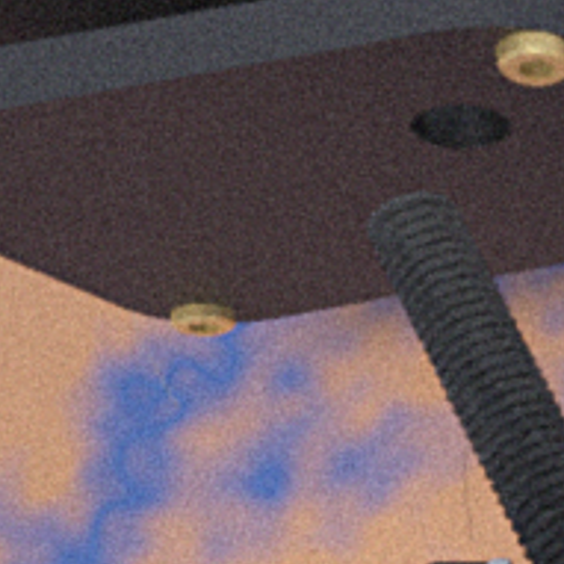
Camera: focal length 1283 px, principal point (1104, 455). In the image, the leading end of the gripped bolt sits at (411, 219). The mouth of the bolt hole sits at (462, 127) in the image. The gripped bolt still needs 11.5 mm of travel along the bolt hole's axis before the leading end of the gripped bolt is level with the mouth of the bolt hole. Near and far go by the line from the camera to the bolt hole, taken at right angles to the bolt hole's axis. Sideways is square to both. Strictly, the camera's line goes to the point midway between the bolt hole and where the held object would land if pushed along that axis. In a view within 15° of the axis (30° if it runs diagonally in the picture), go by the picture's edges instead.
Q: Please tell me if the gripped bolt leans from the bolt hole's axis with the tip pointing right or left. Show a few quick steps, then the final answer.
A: Tip at (411, 219)
30 mm back along its center line: (550, 494)
If it were straight, that would be at (449, 542)
The difference has a component of 105.2 px right
At about 13.0 px/mm, that's 105.2 / 13.0 = 8.1 mm
Its back end leans asin(8.1 / 30) = 16° that way, so its tip points left
Answer: Left
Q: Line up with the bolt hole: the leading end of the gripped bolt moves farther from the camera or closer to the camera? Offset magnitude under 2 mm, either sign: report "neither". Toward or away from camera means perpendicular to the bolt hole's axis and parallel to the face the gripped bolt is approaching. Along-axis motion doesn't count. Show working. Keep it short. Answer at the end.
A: Tip at (411, 219), bolt hole at (462, 127)
Gap along the axis ≈ 11.5 mm
Pushed straight in, it lands at (398, 103)
Its miss has a component of 23.3 px closer to the camera
Scale that way ≈ 5.29 px/mm
Offset = 23.3 / 5.29 = 4.4 mm
Answer: Farther
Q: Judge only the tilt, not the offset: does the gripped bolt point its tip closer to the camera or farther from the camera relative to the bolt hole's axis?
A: Farther
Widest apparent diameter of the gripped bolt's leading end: 93 px
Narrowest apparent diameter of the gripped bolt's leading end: 52 px
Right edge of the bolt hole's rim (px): (512, 127)
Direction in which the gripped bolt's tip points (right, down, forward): [-0.52, -0.82, 0.24]
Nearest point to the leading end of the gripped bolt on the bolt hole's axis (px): (476, 237)
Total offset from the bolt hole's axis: 6.8 mm
